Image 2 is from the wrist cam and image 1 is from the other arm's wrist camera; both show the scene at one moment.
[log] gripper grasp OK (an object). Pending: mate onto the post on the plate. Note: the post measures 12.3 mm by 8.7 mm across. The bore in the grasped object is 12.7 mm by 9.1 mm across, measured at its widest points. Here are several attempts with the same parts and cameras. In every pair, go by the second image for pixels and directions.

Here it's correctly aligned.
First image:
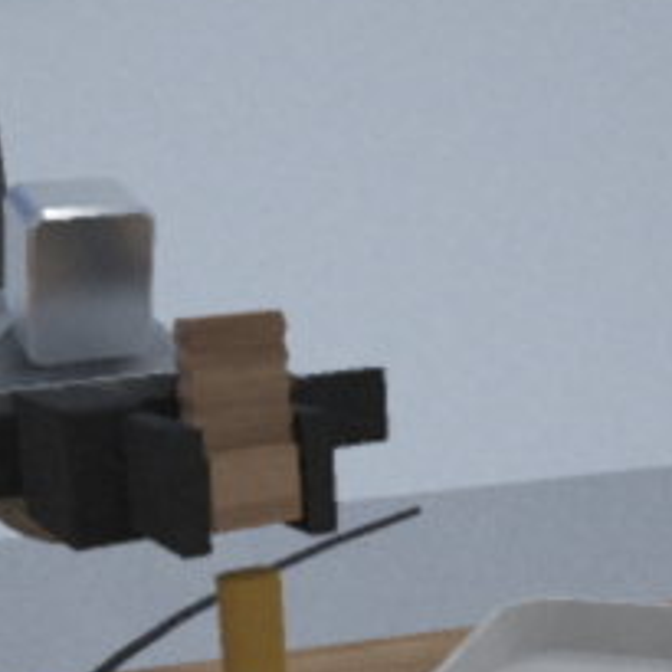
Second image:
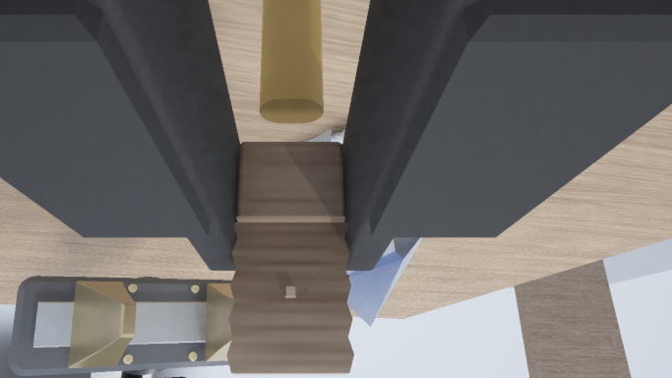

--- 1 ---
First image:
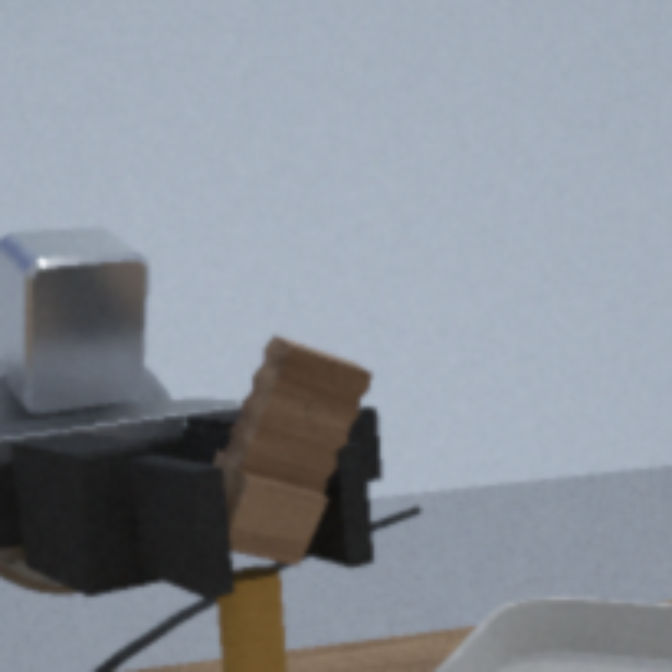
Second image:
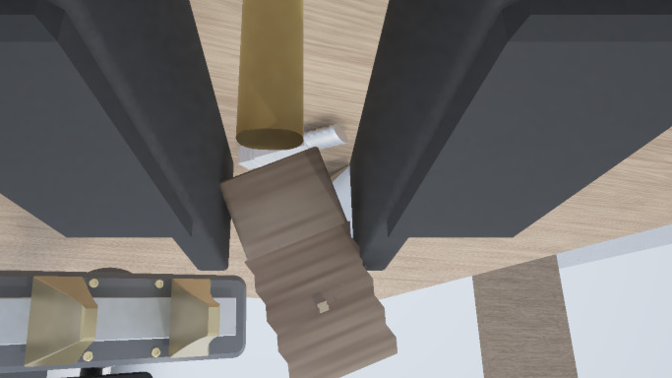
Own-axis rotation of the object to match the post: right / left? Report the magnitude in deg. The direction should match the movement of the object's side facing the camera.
4° right
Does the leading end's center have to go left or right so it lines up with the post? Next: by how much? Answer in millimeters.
0.1 mm right
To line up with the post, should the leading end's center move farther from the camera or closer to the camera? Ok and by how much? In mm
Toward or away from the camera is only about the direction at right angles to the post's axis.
0.0 mm
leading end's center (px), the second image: [268, 169]

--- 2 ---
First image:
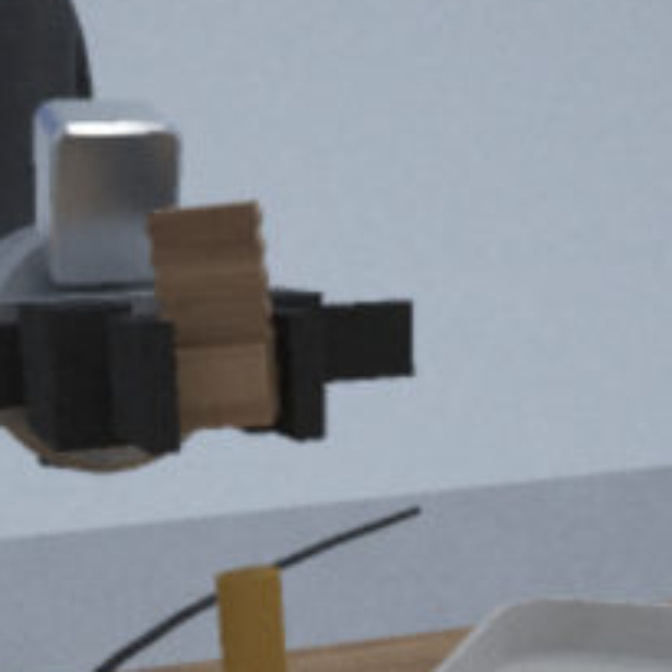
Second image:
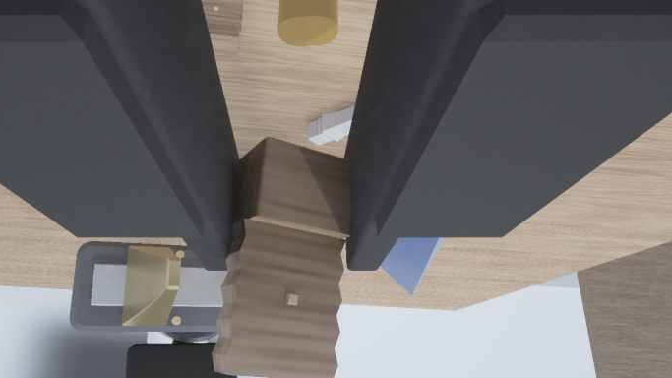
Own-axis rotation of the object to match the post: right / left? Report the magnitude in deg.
33° left
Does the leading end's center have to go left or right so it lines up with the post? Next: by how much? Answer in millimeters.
1.6 mm right
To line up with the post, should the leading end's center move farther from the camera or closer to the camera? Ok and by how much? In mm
0.6 mm closer
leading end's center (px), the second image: [295, 160]

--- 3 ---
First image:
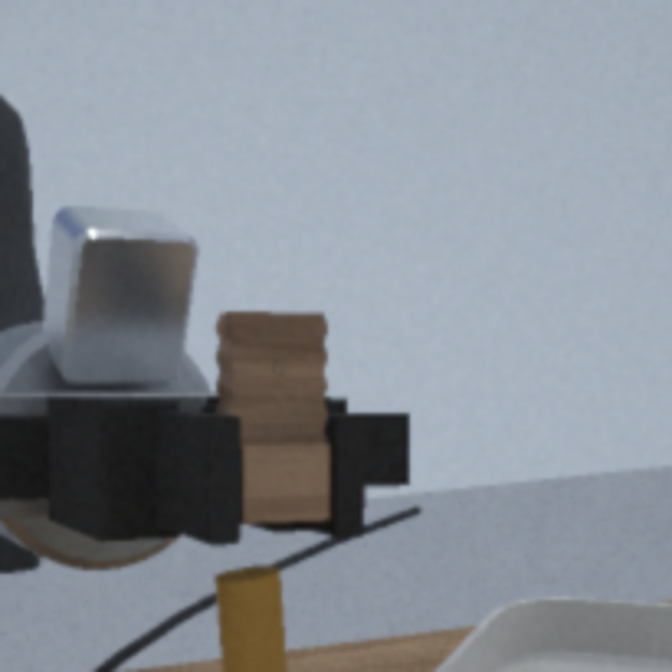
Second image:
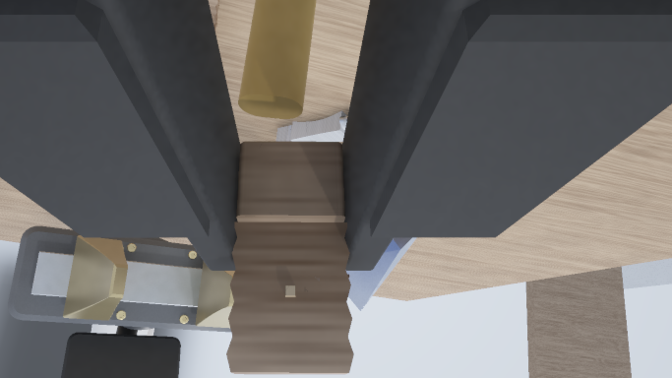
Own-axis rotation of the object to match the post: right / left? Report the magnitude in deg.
0°
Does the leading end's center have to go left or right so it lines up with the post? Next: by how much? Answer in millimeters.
5.2 mm left
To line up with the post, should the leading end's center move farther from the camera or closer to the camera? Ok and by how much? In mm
0.3 mm closer
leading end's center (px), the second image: [291, 159]
